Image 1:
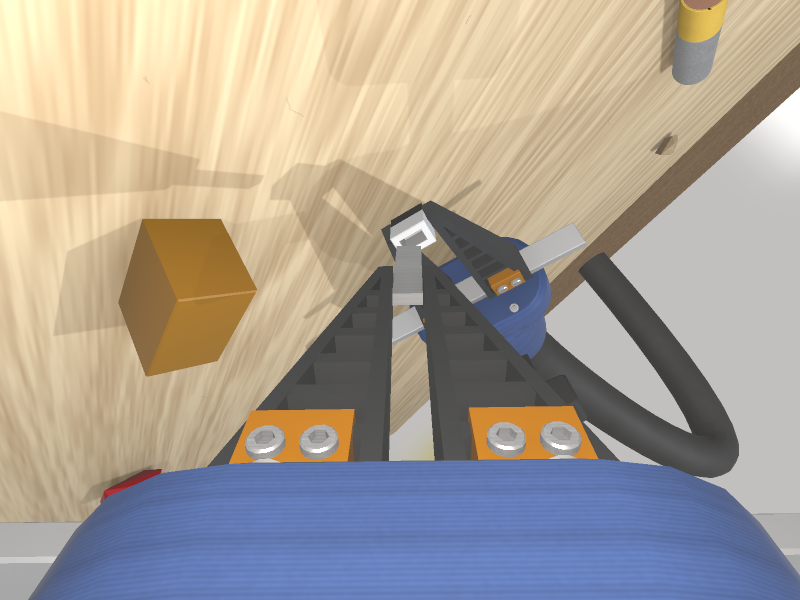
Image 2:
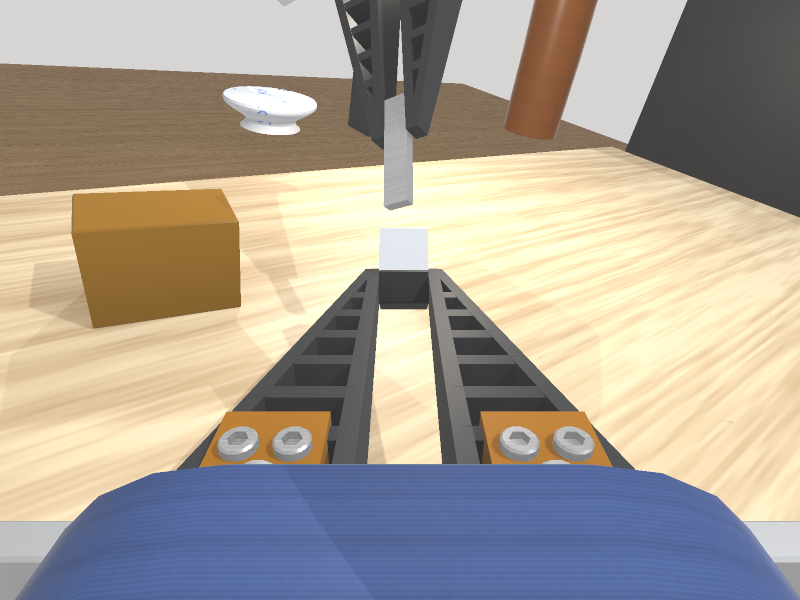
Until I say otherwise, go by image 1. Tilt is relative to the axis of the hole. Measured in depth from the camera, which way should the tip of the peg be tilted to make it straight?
Toward the camera
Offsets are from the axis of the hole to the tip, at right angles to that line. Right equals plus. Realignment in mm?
1.8 mm
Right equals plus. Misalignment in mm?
-1.8 mm
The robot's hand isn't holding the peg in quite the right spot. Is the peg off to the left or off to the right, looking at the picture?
It's off to the left.
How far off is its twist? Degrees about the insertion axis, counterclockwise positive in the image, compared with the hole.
-30
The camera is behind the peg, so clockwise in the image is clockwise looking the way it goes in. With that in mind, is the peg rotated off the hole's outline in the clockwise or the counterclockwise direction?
It's rotated off in the clockwise direction.
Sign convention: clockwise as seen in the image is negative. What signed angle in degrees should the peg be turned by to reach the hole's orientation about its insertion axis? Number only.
30
